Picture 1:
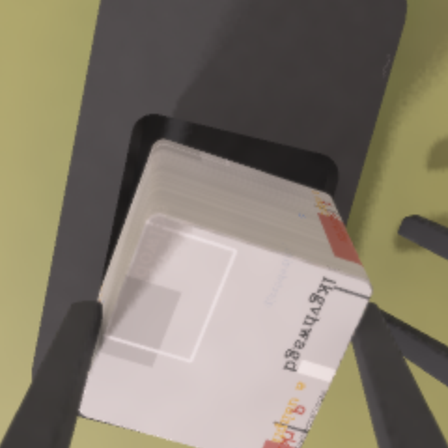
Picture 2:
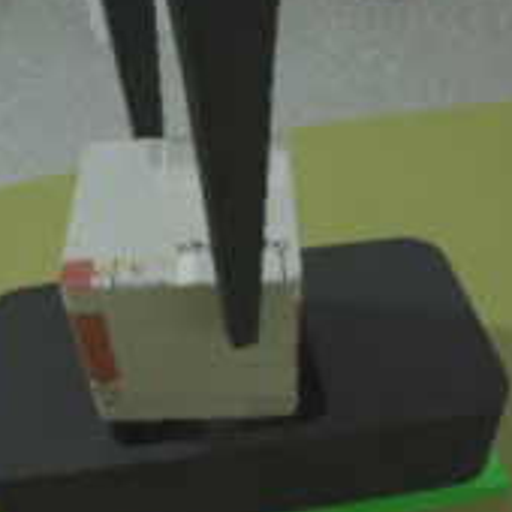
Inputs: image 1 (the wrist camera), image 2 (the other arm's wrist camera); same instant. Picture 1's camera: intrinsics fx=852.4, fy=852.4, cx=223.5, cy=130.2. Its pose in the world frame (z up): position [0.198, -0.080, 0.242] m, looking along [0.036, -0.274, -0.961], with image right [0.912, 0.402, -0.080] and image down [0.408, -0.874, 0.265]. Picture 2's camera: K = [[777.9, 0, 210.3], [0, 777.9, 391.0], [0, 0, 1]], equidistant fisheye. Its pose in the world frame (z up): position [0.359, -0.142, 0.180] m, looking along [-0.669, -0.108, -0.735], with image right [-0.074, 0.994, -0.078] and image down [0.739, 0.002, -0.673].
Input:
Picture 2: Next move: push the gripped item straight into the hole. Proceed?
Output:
No. Tilt the gripped item's tail end 8 deg to the far side, pivoting on its leading end. Turn it 8 deg counterclockwise, as seen from its tail end. Move the gripped item 2.5 mm right. Then guide it straight in.
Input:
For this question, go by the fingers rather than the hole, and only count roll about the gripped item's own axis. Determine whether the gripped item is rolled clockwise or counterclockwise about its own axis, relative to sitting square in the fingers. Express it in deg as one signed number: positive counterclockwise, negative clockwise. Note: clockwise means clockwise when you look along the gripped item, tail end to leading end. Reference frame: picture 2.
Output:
-20
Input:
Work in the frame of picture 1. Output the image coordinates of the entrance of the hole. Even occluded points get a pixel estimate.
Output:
(216, 230)
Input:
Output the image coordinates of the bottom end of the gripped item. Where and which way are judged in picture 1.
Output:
(214, 249)
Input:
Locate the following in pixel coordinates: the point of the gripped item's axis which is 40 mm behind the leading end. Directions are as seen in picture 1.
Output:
(222, 331)
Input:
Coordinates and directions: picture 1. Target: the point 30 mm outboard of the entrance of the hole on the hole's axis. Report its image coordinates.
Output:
(205, 280)
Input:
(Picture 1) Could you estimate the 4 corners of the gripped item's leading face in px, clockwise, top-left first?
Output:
(156, 135), (335, 195), (267, 353), (96, 301)
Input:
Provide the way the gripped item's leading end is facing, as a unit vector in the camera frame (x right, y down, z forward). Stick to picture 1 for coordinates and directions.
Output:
[-0.05, -0.29, 0.95]
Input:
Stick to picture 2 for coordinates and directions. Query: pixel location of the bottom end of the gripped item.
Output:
(198, 341)
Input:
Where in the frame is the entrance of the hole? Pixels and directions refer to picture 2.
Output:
(209, 356)
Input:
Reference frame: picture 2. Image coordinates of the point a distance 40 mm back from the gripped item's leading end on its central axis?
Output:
(184, 227)
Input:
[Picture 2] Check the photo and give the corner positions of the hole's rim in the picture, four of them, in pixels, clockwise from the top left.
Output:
(106, 304), (291, 279), (332, 418), (111, 449)
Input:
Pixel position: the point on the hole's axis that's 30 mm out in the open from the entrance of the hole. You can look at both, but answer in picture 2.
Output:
(199, 266)
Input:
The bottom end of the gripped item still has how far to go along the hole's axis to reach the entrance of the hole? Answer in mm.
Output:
6.3 mm
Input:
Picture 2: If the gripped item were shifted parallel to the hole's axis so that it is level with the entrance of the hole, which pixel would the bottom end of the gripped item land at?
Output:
(200, 358)
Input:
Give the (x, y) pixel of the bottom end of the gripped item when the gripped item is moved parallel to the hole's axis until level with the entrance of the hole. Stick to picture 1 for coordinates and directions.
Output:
(216, 239)
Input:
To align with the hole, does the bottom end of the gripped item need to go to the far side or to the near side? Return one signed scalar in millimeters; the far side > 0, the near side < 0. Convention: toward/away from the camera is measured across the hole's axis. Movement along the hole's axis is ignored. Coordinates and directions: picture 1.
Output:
-2.5
